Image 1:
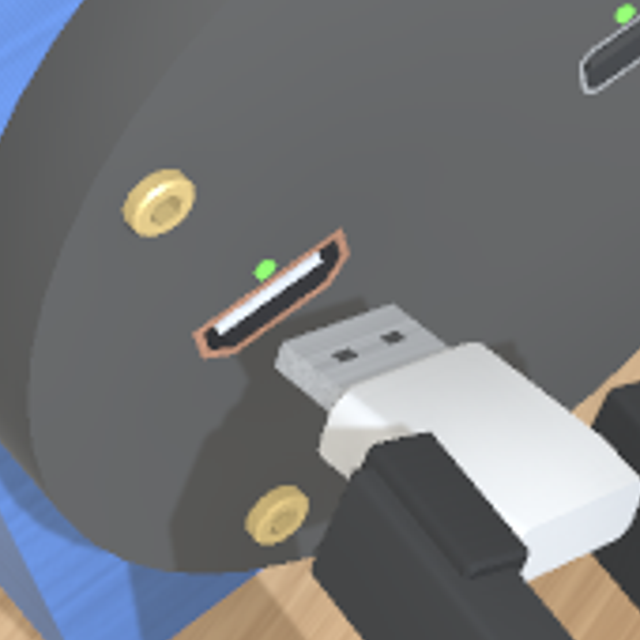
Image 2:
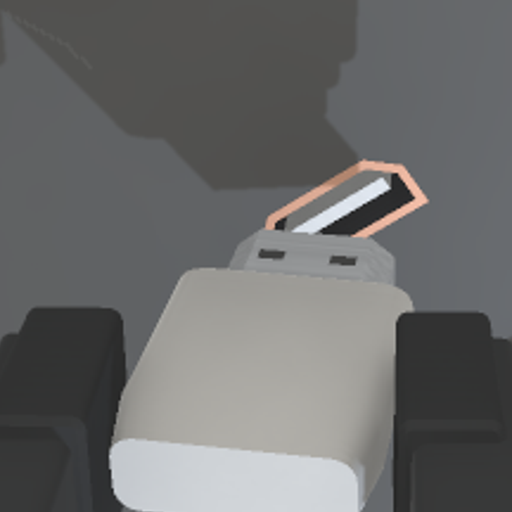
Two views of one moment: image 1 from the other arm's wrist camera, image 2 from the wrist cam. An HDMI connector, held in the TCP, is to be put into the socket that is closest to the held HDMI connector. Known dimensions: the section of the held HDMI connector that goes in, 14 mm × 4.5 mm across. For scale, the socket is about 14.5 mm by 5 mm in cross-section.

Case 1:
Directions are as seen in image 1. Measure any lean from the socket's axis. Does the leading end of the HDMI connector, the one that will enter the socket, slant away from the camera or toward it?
toward
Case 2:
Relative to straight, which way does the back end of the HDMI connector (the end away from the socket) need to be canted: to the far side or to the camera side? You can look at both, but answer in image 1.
Camera side
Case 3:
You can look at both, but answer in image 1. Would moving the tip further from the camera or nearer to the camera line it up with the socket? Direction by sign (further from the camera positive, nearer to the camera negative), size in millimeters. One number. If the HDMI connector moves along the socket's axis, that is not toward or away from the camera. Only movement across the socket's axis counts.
-0.6
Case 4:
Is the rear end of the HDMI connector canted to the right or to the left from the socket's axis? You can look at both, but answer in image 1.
Right
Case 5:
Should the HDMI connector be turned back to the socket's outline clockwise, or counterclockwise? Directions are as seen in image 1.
counterclockwise
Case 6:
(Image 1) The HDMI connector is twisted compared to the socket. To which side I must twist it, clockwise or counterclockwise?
Counterclockwise
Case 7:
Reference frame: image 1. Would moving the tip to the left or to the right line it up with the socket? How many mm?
Left, 1.0 mm
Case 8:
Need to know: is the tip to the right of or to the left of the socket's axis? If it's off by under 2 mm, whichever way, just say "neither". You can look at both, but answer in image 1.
neither
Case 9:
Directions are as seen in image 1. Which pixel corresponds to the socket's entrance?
(274, 299)
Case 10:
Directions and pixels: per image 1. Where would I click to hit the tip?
(329, 341)
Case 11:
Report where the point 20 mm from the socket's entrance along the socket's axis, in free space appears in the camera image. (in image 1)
(404, 438)
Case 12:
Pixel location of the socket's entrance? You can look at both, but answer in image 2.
(335, 216)
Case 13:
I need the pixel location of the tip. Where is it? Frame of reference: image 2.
(317, 253)
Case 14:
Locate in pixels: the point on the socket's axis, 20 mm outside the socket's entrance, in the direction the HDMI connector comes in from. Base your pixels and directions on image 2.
(317, 326)
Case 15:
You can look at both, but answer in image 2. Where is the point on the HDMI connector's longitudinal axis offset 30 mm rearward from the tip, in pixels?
(237, 475)
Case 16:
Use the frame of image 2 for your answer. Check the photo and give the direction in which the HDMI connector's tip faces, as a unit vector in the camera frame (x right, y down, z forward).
[0.13, -0.51, 0.85]
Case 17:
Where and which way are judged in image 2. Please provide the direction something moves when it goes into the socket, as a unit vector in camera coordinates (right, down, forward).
[0.02, -0.46, 0.89]
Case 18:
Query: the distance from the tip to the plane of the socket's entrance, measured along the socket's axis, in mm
6.9 mm
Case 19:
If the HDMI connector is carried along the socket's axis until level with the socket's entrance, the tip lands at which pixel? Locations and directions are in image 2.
(323, 219)
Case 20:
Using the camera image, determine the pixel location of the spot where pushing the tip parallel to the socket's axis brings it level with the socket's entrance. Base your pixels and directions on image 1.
(285, 294)
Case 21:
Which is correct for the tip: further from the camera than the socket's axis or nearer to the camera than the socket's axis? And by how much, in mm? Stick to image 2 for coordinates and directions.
Further, 0.5 mm
